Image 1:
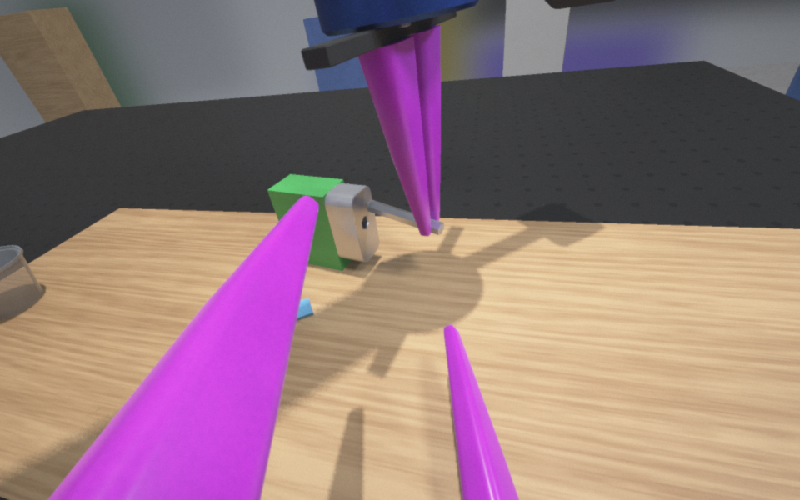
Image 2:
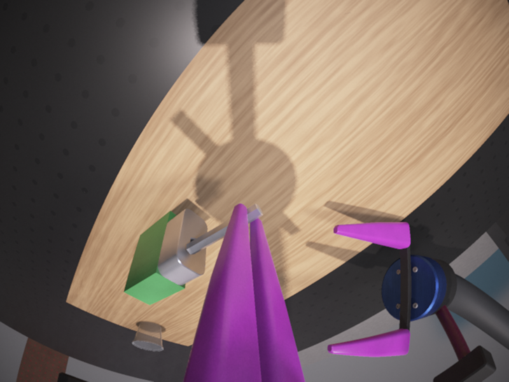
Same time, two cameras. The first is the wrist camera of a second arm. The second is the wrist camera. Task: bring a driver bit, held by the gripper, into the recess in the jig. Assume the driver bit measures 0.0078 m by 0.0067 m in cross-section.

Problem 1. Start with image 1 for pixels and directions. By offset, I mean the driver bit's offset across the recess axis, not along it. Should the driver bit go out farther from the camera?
Yes

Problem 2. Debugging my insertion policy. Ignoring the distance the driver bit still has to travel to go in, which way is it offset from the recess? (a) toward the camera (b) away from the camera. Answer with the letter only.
a

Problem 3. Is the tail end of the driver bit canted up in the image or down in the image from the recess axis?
down

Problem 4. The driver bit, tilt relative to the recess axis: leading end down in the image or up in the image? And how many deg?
9° up

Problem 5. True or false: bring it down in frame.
True

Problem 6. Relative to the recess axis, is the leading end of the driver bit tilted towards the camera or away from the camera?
away

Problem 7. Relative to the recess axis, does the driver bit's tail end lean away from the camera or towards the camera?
towards

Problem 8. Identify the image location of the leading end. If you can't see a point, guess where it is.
[369, 205]

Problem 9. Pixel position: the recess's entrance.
[365, 222]

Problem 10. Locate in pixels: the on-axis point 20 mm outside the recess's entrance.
[394, 226]

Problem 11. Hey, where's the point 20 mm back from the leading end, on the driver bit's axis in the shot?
[397, 214]

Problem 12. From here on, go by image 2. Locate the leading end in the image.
[189, 249]

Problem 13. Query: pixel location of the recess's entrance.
[195, 243]

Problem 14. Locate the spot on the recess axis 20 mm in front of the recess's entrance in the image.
[217, 229]

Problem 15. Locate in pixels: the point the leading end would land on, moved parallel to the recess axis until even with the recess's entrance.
[187, 251]

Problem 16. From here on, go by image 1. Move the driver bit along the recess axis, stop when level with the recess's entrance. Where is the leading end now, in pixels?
[366, 204]
